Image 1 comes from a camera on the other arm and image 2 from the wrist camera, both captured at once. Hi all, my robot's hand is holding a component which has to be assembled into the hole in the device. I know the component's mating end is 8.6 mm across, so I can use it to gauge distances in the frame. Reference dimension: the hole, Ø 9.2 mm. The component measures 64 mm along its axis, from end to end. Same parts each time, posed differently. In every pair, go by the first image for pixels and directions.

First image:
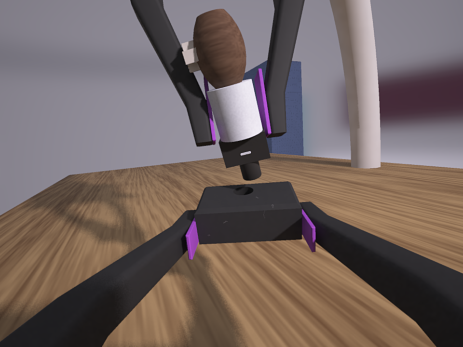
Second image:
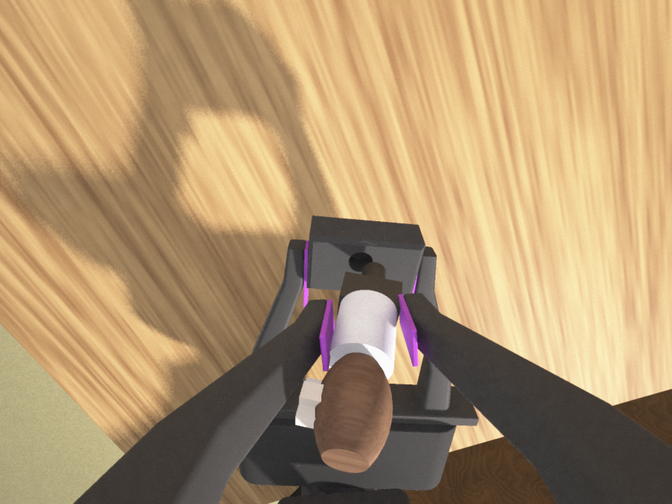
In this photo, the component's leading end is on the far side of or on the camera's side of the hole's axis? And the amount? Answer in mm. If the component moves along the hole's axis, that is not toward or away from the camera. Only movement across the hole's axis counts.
1.0 mm to the far side
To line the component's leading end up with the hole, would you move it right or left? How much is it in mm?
4.5 mm left
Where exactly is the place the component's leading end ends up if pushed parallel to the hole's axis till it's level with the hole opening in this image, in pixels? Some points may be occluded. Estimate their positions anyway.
(253, 189)

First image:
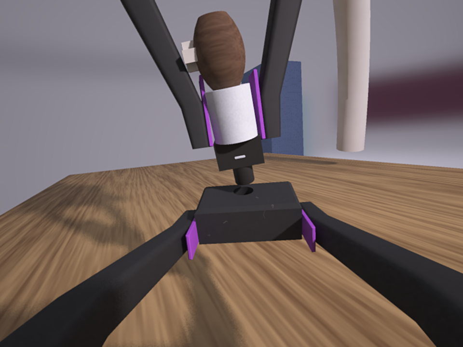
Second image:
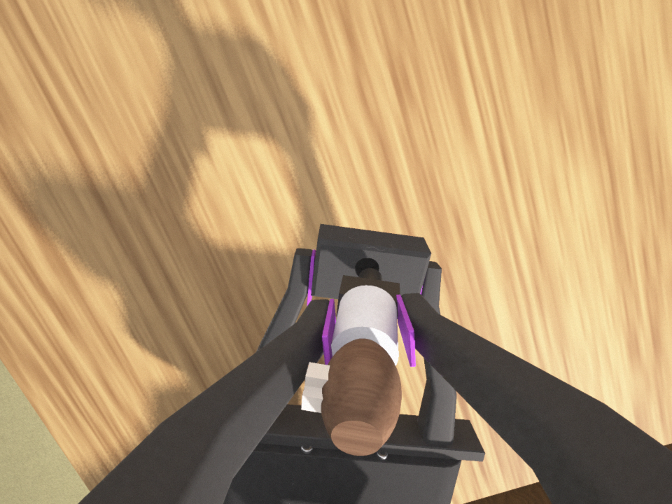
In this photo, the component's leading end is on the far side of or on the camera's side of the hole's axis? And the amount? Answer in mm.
1.0 mm to the camera's side
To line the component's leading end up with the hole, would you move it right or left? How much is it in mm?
1.1 mm left
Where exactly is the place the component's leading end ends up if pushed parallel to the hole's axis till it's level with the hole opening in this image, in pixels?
(245, 191)
